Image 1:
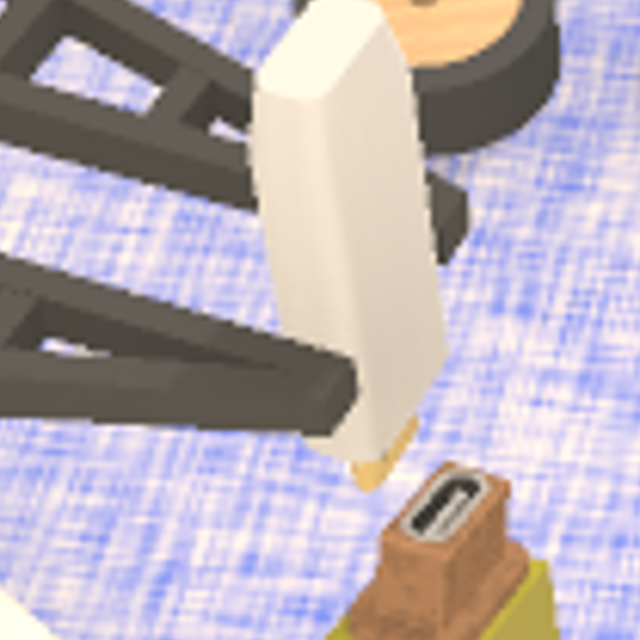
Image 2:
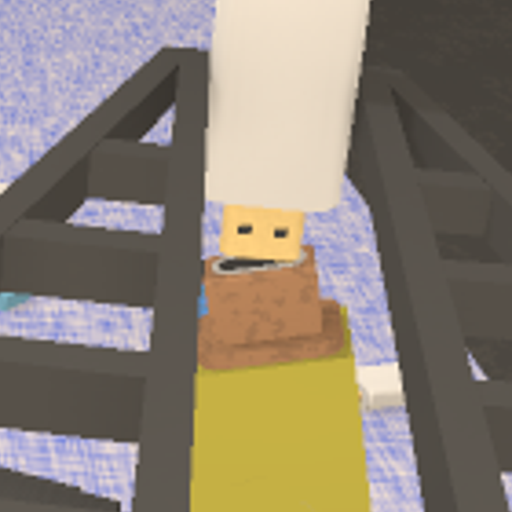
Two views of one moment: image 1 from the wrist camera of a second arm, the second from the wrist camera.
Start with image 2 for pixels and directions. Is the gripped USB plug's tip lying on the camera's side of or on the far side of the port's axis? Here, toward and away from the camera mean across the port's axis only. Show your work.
Image 2: tip at [258, 254], port at [258, 261]
Image 1: tip at [386, 455], port at [445, 505]
Let g be the gap along the axis, d the offset away from image 2's camera, and s the offset to the right in image 2
s ≈ 0.1 mm
In image 2 it looks 0.7 mm out along the axis: 0.9 g + 0.44 d = 0.7
In image 1 it looks -4.9 mm across the axis (right is positive): 0.93 d - 0.36 s = -4.9
Solving: g = 3.3 mm, d = -5.2 mm
So: Camera's side
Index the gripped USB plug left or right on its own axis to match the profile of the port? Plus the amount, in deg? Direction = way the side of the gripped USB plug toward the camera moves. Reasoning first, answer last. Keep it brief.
Across its tip, its midline runs from [218, 250] to [298, 258]
Matched to the port, that would run from [218, 250] to [298, 258]
So it's rolled about 0°
So: 0°
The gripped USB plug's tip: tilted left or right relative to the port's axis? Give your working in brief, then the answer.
Tip at [258, 254]
20 mm back along its center line: [283, 72]
If it were straight, that would be at [230, 71]
The difference has a component of 51.9 px right
At about 10.29 px/mm, that's 51.9 / 10.29 = 5.0 mm
Its tail end leans asin(5.0 / 20) = 14° that way, so its tip points left
So: Left
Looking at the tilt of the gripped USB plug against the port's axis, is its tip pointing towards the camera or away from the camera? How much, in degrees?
3° away
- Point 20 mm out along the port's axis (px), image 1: [459, 301]
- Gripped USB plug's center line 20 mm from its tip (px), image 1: [358, 284]
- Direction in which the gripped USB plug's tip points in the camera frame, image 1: [-0.06, 0.69, 0.72]
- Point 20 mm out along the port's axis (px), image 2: [232, 86]
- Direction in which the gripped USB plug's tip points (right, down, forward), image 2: [-0.08, 0.96, 0.28]
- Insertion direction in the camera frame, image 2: [0.17, 0.96, 0.23]
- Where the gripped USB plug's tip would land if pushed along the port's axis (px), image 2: [263, 283]
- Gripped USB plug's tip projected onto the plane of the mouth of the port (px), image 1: [384, 488]
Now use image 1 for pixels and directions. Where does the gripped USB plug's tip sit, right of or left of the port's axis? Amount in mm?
4.9 mm left
